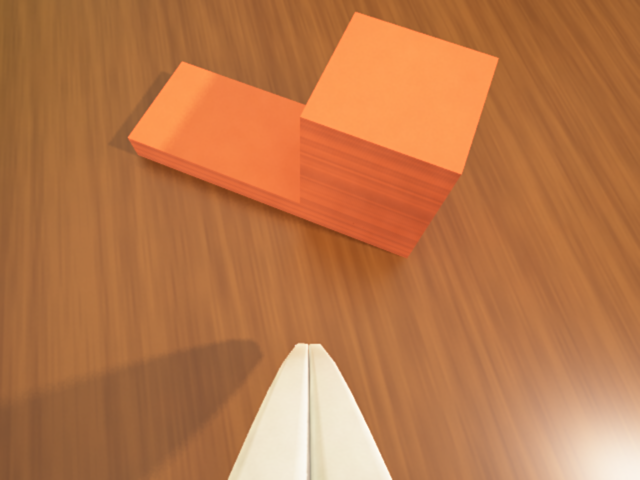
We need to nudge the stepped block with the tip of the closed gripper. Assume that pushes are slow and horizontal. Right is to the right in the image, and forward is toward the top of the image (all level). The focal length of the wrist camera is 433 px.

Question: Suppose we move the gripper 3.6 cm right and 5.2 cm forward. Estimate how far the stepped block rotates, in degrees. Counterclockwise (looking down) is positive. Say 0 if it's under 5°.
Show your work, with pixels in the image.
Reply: The push goes from [308, 350] to [404, 210].
In the image, it goes mostly up.
The center of mass is at [344, 146]. Projected to the push's height, it's at [343, 153].
The push's line passes right of the center of mass.
Pushing up, right of the center of mass, turns it counterclockwise.
Answer: 9
